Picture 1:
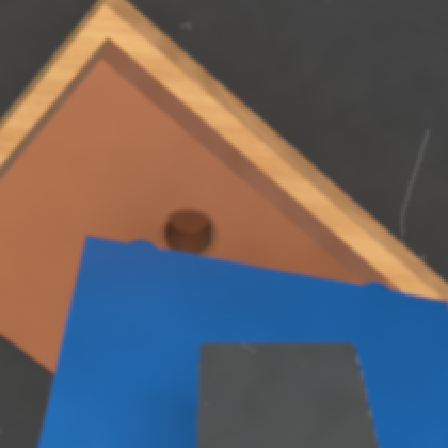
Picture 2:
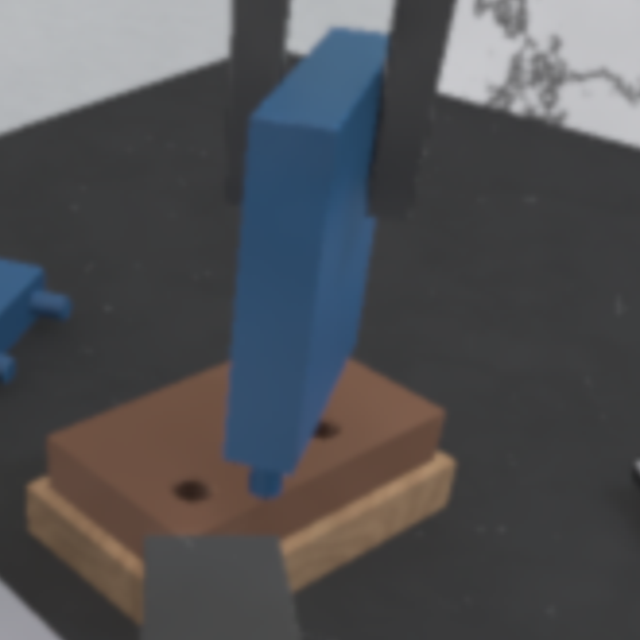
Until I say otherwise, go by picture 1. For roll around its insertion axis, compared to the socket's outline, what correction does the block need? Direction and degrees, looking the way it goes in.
Clockwise 30°
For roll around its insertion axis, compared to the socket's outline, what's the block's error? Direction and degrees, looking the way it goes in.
Counterclockwise 30°
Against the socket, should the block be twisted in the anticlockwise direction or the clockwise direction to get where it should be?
clockwise
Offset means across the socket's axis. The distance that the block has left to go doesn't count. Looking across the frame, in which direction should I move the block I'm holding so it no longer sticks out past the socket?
To the right.
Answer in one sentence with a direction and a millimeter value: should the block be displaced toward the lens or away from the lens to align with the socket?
It should be displaced 6.7 mm away from the lens.
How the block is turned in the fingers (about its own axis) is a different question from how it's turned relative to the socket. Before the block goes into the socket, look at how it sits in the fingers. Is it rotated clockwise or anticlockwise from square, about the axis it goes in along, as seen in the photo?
It's rotated clockwise from square.
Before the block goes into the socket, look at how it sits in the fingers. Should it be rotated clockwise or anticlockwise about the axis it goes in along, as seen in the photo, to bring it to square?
It should be rotated anticlockwise.
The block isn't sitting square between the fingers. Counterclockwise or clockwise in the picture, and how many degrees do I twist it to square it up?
Counterclockwise, 11°
